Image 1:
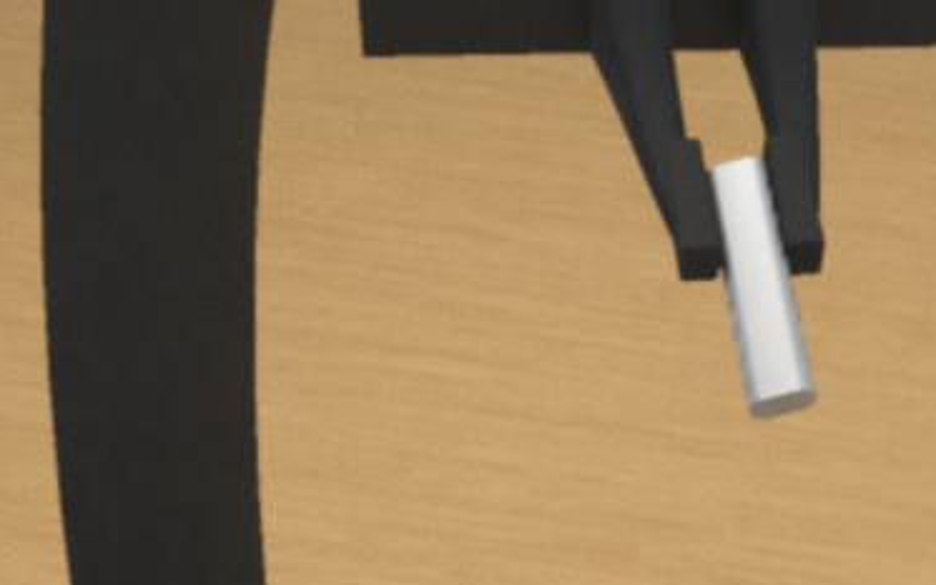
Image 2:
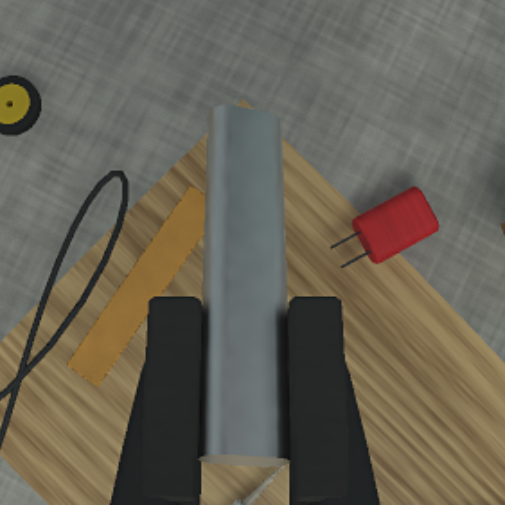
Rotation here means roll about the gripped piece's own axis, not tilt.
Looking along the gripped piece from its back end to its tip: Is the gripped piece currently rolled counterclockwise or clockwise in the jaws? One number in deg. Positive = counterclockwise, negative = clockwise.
-18.3
